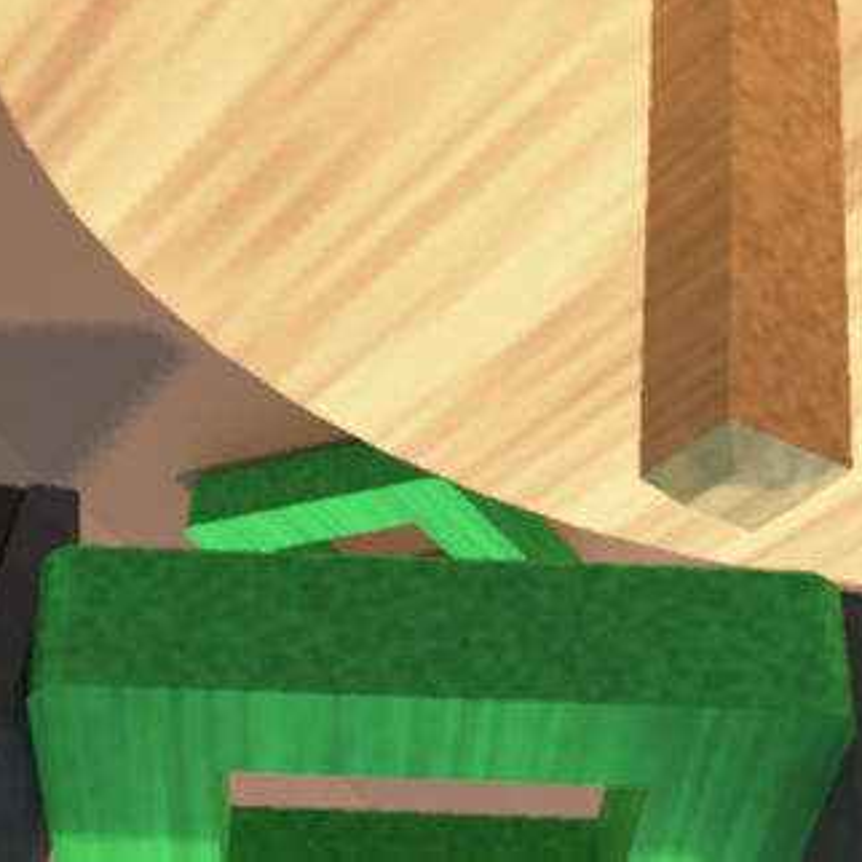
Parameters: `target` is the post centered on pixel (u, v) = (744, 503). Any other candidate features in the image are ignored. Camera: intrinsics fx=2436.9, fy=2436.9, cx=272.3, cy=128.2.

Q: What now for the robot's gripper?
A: Swing the held object's back end 5° to the left, pivoting on its leading end. Twist it 29° clockwise, as seen from its back end. Move the held object 11.9 mm to the right and 5.2 mm away from the viewer. Then guide it straight on.
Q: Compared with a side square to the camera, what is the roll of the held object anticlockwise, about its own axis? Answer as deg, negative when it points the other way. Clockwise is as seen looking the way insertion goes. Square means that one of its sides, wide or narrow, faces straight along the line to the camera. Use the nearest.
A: -3
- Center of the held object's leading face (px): (421, 730)
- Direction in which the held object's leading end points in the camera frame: [0.04, -0.77, 0.63]
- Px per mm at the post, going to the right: 25.0
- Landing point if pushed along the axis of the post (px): (447, 421)
